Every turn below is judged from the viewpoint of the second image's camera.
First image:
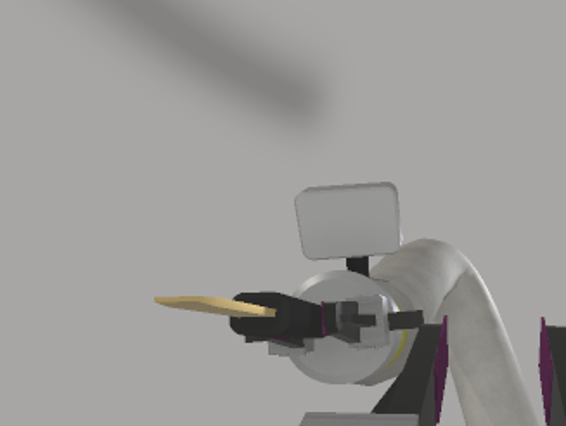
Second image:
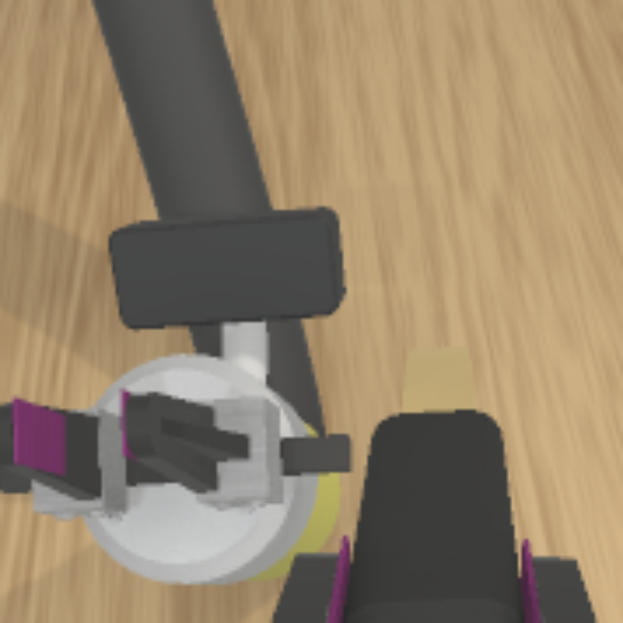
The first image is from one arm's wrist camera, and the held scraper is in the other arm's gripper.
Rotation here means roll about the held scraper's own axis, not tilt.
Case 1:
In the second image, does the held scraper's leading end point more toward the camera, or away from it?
Away

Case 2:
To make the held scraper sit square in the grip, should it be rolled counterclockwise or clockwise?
Clockwise
